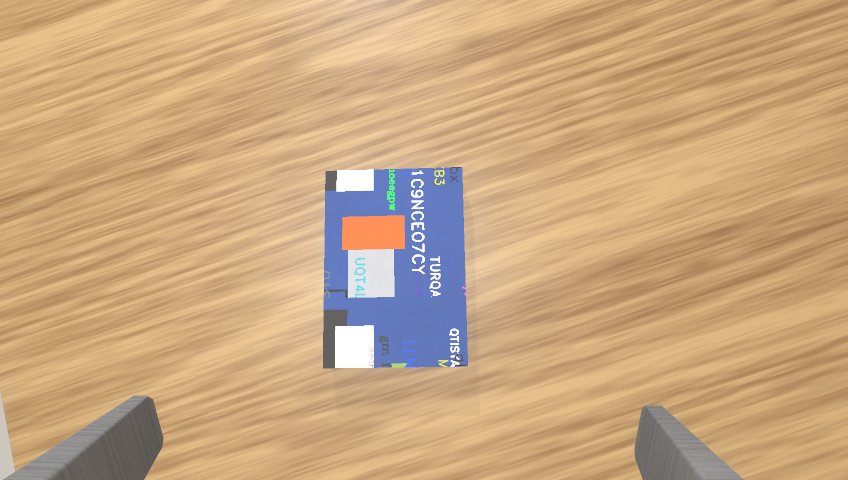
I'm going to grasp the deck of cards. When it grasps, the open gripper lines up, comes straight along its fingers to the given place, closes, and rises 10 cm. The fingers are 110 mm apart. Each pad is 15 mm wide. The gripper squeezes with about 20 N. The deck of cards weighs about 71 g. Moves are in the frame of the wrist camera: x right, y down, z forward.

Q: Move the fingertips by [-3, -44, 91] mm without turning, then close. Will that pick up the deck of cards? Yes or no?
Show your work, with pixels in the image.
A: Open fingertips: [269, 235] and [532, 236]
Their height above the table: 25 mm
Way in: clear.
Between the pads: nothing. They close 5 mm short of it.
Answer: No

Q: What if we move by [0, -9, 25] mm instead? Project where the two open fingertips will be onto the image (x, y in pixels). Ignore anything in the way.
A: [205, 356] and [598, 362]

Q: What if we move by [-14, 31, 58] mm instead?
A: [209, 445] and [523, 453]

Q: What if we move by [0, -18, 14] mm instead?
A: [187, 330] and [613, 335]
